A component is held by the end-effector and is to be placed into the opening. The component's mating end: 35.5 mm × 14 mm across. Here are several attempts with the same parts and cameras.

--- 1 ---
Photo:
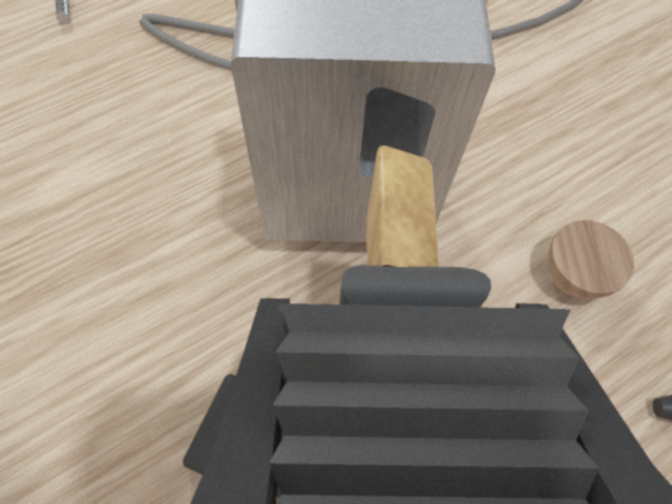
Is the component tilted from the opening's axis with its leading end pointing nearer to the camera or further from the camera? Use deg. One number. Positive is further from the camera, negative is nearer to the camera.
0
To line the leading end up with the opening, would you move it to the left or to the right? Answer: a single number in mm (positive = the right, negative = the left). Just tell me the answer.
-0.2
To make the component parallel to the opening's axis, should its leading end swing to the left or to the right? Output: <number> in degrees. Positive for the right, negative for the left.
0
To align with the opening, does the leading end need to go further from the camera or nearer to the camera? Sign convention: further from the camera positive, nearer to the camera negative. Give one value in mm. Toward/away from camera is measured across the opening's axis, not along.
+0.3
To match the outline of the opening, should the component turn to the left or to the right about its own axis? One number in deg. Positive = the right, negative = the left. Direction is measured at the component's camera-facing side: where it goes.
0
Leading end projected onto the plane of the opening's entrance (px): (396, 137)

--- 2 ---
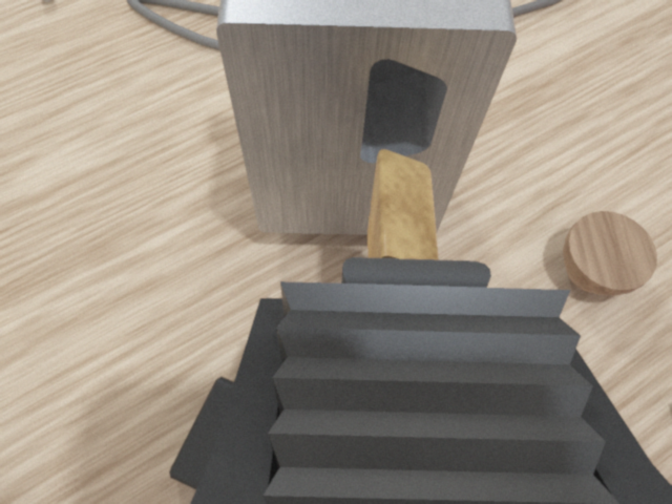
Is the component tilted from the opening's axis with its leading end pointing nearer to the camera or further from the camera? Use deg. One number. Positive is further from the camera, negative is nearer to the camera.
+7
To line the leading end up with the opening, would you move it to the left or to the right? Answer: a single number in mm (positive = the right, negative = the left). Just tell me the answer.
+1.7
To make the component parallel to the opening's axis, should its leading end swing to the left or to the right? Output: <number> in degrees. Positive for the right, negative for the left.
+1
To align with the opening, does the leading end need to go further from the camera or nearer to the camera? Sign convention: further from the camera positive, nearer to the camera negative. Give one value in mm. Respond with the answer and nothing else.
-18.2
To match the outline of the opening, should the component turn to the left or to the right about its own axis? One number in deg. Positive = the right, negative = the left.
0
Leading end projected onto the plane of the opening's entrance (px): (396, 160)

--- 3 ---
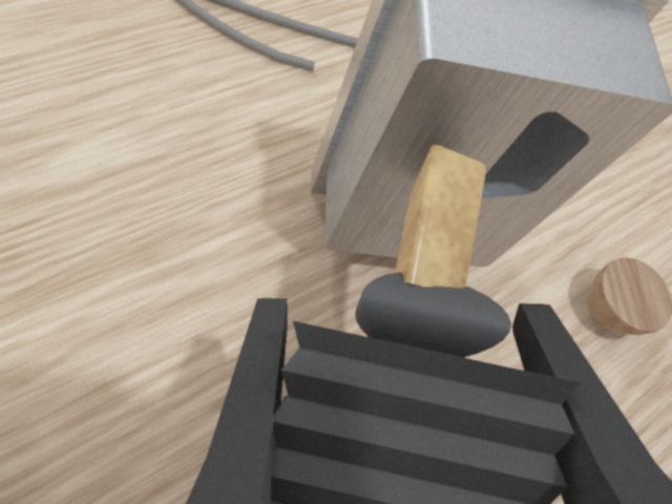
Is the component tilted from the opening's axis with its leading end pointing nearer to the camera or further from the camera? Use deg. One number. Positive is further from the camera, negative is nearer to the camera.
-11
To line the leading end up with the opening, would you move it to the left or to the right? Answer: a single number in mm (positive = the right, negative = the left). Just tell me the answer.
+20.4
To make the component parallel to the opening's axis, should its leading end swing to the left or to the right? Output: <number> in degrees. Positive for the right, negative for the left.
-15
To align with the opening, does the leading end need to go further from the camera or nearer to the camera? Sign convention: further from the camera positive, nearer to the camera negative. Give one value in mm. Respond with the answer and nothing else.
+12.7
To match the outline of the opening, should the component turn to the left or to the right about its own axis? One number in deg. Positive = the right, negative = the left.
+12
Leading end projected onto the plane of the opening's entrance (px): (445, 149)

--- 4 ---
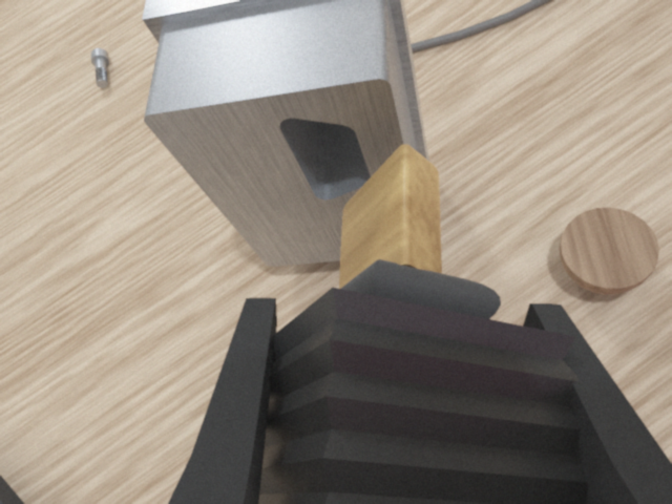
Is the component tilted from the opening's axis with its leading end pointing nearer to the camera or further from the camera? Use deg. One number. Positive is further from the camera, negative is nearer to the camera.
0
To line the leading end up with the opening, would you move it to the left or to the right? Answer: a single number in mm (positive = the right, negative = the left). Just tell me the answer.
-16.5
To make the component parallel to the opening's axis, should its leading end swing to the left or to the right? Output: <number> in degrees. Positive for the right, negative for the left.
-2
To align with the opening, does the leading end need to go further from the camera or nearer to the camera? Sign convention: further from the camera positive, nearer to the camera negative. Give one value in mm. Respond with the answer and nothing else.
+2.4
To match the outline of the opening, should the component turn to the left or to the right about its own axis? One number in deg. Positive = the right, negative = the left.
-37
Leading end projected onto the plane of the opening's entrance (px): (392, 154)

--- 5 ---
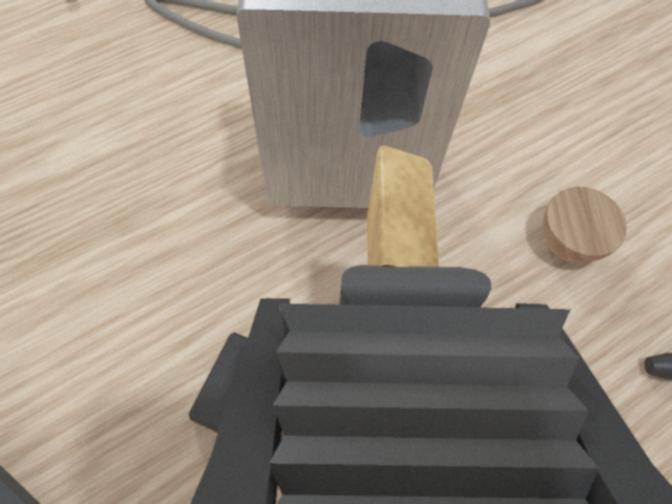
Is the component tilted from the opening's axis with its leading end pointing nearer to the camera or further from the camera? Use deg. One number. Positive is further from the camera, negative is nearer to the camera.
0
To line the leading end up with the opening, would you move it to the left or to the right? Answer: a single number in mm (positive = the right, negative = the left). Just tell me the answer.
0.0
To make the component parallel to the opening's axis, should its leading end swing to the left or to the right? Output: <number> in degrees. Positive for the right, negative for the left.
0
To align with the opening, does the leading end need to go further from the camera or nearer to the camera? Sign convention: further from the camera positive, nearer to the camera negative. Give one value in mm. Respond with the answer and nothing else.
0.0
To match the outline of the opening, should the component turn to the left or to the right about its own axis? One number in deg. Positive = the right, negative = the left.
0
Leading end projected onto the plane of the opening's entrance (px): (394, 94)

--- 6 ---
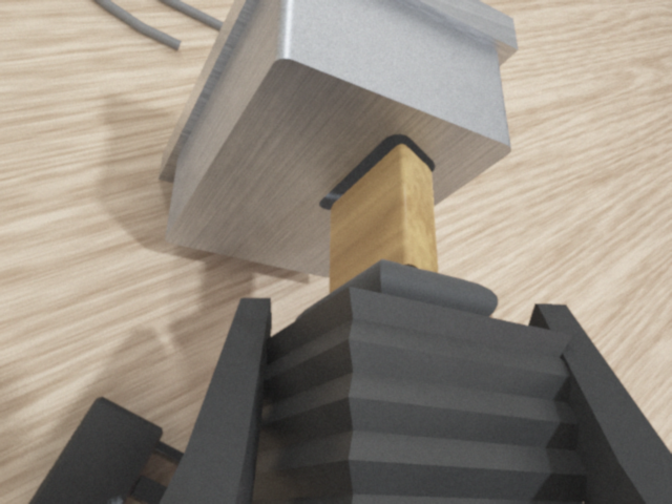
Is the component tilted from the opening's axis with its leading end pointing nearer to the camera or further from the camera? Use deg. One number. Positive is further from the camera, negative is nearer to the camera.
0
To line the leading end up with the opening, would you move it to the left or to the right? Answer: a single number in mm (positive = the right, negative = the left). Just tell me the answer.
-1.1
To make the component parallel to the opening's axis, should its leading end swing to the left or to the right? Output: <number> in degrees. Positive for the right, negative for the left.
0
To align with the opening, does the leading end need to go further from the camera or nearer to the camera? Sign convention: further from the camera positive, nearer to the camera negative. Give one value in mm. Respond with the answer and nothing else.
+0.4
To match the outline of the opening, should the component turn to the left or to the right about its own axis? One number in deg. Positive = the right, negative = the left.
0
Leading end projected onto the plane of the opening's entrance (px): (383, 181)

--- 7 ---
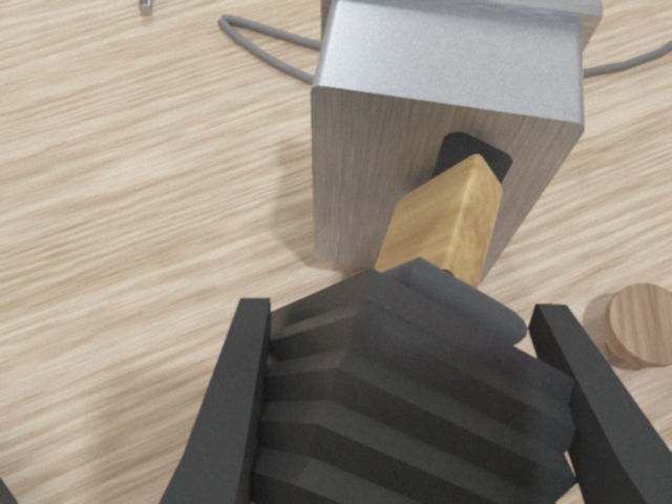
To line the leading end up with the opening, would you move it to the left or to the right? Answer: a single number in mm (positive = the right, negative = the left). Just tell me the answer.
+2.8
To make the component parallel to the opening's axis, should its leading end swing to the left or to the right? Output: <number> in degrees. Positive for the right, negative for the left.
-10
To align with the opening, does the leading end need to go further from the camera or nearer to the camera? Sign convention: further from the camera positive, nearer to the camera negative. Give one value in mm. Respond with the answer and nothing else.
+1.5
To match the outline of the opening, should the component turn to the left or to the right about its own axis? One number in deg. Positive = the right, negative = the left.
-26
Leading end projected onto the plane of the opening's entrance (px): (455, 177)

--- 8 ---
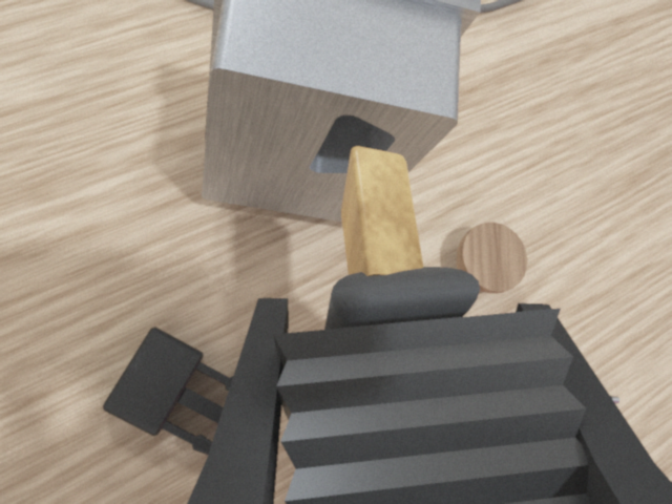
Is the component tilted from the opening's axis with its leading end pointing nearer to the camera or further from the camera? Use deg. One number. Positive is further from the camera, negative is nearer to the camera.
+5
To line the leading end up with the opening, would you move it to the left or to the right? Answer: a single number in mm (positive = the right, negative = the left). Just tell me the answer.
-5.9
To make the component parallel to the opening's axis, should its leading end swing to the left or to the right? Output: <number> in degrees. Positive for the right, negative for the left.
+11
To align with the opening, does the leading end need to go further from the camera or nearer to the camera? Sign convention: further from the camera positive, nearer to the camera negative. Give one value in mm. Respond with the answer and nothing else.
+14.9
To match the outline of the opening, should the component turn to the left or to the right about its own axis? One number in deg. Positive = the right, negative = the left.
+11
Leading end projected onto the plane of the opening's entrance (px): (375, 128)
